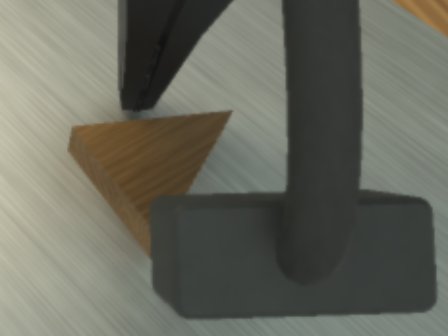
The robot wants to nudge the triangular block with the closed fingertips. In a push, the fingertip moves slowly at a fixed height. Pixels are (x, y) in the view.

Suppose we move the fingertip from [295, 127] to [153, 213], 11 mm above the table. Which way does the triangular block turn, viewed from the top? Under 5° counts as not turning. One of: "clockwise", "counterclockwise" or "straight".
clockwise
